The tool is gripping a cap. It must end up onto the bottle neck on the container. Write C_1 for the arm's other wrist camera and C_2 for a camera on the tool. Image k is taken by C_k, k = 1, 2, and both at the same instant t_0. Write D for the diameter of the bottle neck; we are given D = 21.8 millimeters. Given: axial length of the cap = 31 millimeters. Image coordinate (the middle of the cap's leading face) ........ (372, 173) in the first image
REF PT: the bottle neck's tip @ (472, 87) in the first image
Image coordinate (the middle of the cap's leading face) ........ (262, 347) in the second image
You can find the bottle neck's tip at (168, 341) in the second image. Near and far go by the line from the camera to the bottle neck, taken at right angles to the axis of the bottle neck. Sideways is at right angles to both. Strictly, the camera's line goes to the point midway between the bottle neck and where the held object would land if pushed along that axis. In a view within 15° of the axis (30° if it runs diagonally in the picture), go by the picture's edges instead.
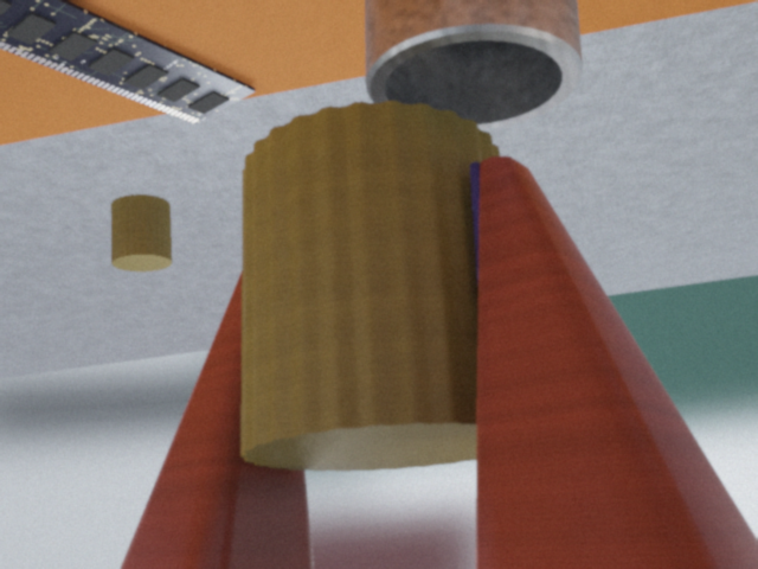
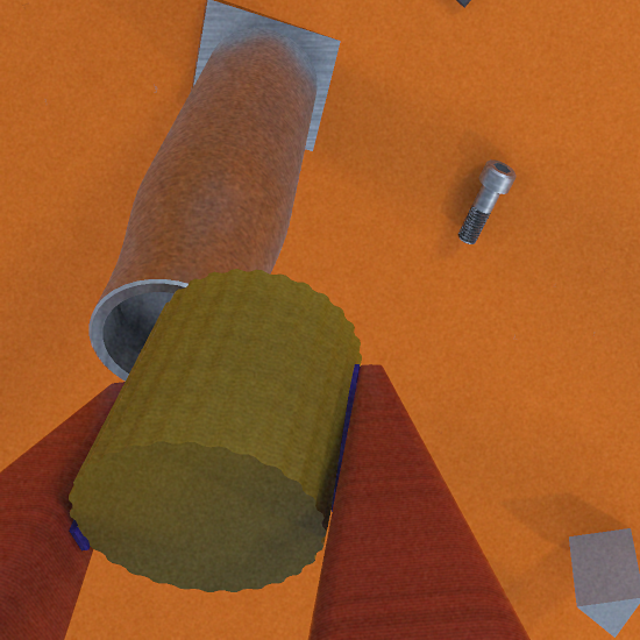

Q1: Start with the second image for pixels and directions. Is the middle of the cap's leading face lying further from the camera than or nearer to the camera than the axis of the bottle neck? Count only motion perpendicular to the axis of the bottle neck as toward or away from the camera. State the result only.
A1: Nearer
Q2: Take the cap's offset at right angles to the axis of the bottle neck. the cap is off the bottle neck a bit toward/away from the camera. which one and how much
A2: toward, 6.9 mm
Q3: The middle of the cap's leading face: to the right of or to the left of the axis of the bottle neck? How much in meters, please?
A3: Right, 0.0128 m
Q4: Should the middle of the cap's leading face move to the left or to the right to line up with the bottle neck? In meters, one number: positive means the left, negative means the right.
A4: 0.0128
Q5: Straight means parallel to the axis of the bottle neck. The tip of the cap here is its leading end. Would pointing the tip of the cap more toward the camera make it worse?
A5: Yes
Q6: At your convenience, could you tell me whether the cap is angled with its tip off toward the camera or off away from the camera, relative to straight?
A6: Toward
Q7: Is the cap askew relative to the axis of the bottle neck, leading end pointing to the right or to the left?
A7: Right
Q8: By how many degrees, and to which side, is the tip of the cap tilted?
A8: 4.4° to the right
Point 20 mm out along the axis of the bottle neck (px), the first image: (481, 278)
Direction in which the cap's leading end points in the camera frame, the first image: [-0.06, -0.93, 0.35]
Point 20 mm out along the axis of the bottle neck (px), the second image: (134, 434)
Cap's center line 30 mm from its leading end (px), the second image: (203, 517)
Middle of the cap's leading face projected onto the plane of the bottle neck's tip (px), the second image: (266, 326)
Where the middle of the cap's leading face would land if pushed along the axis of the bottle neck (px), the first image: (371, 131)
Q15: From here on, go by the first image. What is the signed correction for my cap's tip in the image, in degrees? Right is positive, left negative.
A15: 3.0°
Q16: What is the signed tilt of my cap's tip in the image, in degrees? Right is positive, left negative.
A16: -3.0°
